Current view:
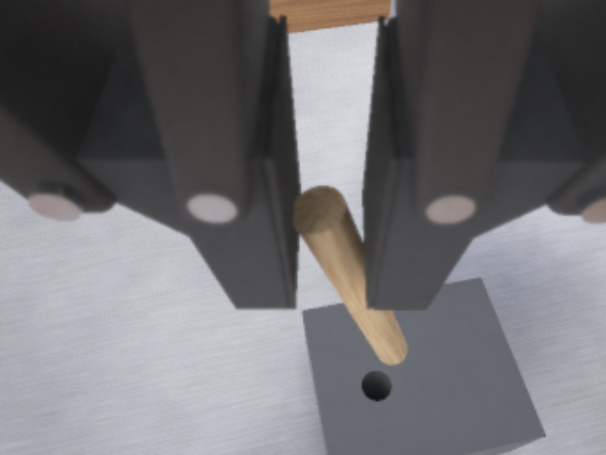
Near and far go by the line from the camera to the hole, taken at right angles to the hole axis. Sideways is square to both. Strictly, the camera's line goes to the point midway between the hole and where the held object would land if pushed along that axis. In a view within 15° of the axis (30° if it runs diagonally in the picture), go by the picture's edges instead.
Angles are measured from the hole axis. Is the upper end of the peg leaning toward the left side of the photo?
Yes
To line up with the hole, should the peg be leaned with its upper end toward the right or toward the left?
Its upper end should be leaned toward the right.
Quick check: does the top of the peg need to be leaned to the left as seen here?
No.
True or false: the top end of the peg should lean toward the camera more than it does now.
False
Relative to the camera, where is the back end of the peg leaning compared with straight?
Toward the camera
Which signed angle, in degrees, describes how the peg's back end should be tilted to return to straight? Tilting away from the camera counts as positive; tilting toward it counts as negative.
+7°
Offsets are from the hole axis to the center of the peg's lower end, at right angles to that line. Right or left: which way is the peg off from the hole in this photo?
It's off to the right.
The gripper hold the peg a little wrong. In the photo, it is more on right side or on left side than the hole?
Right side
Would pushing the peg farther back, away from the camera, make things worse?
Yes
